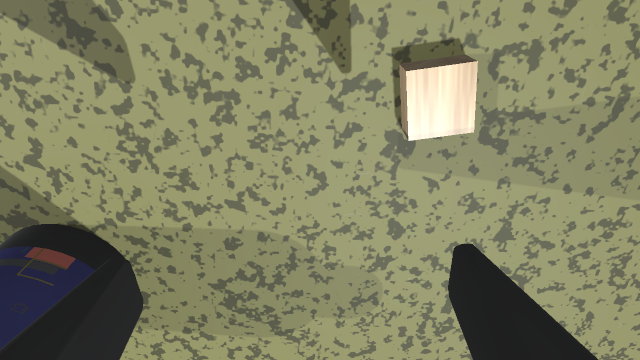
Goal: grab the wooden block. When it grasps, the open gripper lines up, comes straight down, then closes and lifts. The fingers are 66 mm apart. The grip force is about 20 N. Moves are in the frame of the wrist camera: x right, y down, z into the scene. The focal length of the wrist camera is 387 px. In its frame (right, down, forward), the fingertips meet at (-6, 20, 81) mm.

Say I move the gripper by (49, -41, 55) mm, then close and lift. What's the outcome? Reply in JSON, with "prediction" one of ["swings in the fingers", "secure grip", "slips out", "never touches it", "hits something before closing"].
{"prediction": "secure grip"}
